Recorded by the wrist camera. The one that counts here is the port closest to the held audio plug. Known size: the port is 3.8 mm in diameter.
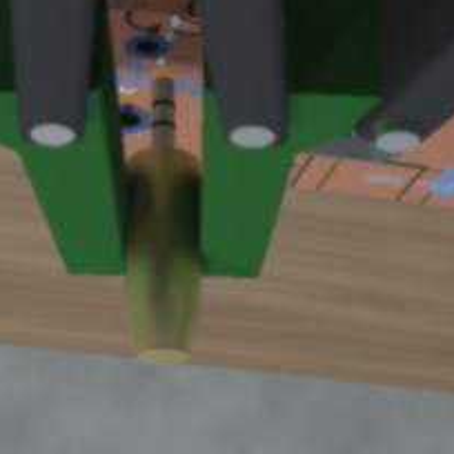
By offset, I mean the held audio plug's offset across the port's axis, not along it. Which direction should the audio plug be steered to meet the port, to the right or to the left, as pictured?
It should be steered to the left.

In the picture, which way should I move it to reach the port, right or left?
left

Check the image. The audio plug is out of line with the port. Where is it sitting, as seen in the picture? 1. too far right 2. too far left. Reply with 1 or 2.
1
